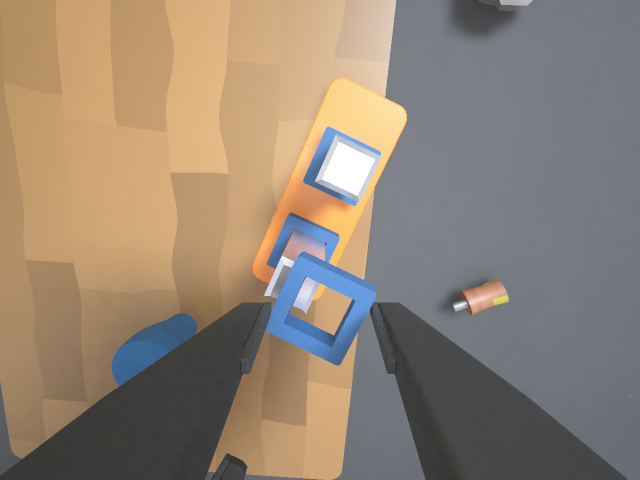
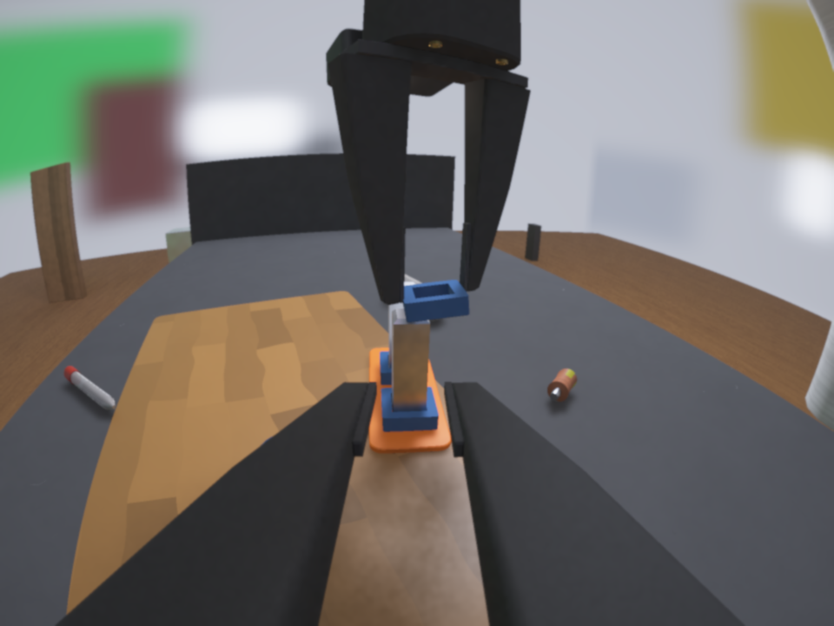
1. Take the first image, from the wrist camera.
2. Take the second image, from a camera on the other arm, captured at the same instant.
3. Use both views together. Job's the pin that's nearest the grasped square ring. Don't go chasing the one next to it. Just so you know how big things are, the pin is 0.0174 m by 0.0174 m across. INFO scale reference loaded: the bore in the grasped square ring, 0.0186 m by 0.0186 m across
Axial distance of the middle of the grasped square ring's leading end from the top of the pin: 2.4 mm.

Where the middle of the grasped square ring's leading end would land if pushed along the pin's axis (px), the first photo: (321, 300)
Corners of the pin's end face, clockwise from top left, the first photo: (283, 264), (317, 279), (302, 309), (269, 295)
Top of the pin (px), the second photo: (410, 313)
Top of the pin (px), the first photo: (293, 287)
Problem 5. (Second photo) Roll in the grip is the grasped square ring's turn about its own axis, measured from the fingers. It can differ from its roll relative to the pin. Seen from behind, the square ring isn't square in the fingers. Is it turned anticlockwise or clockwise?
clockwise
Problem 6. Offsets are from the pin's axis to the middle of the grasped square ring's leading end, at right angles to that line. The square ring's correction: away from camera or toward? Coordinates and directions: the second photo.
Toward the camera.
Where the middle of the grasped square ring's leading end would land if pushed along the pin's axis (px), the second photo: (434, 313)
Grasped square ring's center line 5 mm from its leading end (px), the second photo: (433, 299)
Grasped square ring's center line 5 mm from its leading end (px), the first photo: (320, 307)
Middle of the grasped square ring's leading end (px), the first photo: (321, 303)
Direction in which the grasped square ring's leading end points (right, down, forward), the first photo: [0.09, -0.15, 0.98]
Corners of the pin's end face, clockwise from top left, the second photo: (395, 308), (422, 308), (425, 318), (397, 318)
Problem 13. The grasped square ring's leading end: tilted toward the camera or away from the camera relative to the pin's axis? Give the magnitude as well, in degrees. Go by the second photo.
Toward, 0.9°
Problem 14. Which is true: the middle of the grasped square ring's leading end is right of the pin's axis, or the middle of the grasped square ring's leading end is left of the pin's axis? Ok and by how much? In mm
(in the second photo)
Right, 11.6 mm
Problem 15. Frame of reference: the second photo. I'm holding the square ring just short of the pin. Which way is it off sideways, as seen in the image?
Right.
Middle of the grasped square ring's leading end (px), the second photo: (434, 308)
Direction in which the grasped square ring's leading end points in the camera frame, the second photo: [0.09, 0.93, 0.34]
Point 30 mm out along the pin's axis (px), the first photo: (283, 326)
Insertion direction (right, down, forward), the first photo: [0.00, -0.23, 0.97]
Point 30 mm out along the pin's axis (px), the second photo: (411, 253)
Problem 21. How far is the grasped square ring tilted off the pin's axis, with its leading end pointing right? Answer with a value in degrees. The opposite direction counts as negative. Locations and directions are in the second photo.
6.9
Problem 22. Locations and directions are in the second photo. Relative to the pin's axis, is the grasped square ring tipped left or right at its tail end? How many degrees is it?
Left, 6.9°
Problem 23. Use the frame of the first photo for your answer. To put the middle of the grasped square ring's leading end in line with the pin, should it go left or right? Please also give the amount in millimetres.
Left, 11.2 mm
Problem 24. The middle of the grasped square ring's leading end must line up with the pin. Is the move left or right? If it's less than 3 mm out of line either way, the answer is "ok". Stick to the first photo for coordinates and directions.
Left
